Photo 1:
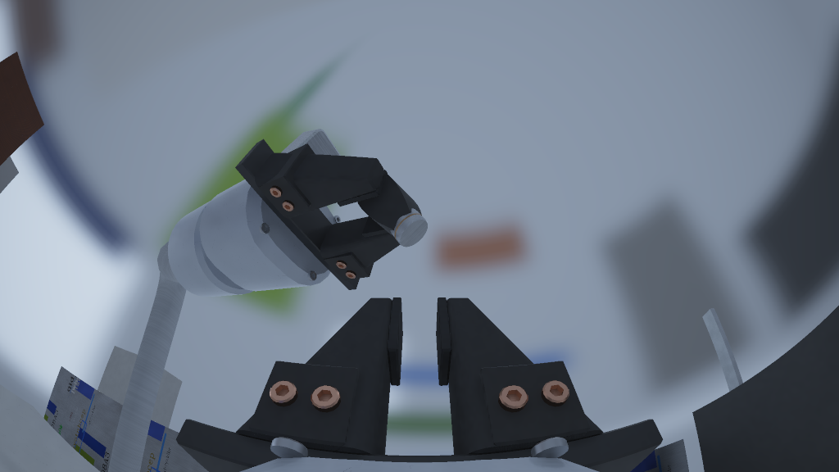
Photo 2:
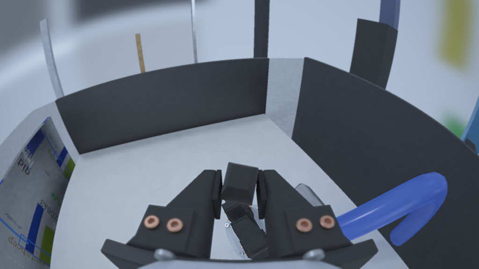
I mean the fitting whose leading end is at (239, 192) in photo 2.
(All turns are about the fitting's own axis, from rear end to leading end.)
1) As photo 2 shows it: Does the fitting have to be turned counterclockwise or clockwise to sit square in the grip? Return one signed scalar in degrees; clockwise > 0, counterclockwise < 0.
-12
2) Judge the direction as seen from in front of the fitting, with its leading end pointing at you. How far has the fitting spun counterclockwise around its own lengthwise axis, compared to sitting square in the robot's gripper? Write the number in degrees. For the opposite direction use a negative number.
12
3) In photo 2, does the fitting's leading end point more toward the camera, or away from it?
away
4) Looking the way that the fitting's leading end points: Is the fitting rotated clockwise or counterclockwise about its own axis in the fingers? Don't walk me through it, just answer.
clockwise
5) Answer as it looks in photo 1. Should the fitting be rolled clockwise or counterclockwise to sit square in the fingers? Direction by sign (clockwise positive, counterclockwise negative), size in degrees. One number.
12
